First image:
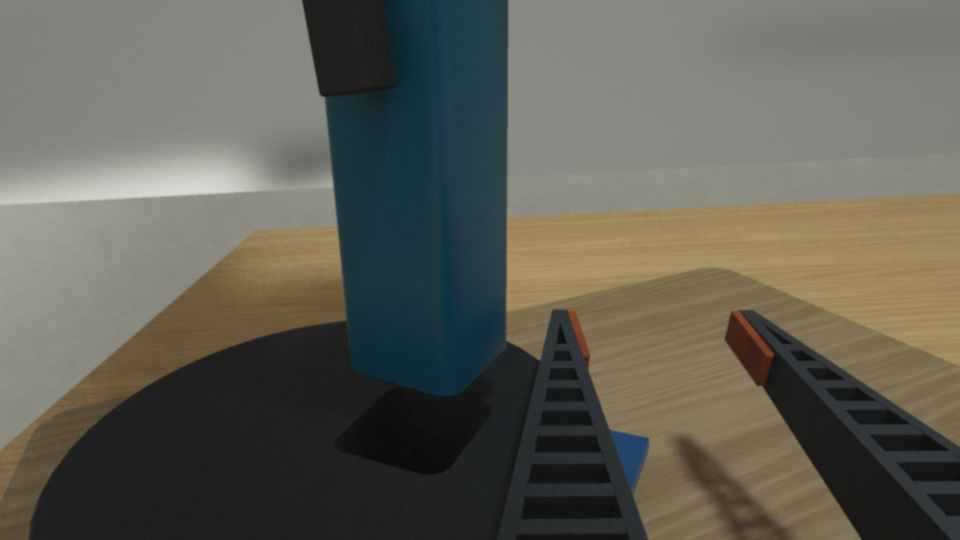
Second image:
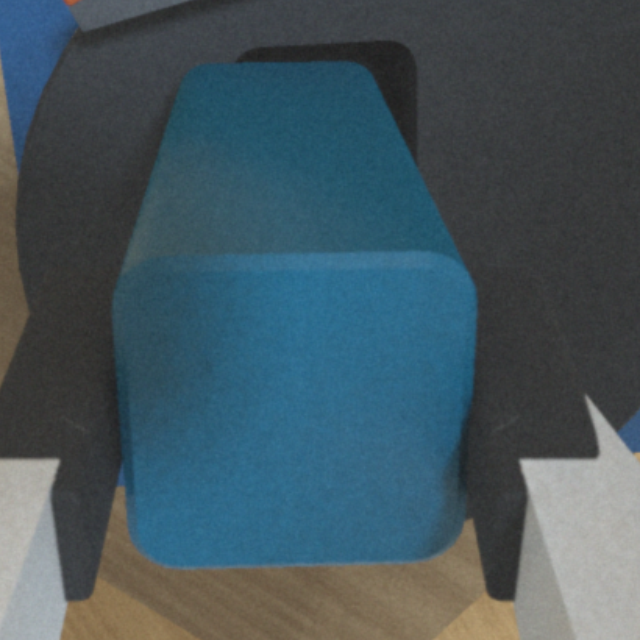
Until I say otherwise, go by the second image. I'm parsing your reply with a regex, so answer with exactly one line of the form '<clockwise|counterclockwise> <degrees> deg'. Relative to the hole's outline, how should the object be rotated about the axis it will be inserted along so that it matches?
counterclockwise 2 deg
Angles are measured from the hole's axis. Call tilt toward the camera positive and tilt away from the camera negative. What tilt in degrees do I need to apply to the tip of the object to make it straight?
+3°
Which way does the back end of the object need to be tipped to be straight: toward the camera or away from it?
The back end needs to be tipped away from the camera.
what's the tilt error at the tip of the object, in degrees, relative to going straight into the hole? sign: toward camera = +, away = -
-3°
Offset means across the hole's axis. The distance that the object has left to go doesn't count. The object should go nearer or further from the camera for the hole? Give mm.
Further, 2 mm.
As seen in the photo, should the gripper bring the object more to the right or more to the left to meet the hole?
It should bring it more to the right.
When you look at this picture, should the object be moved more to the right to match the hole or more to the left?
right
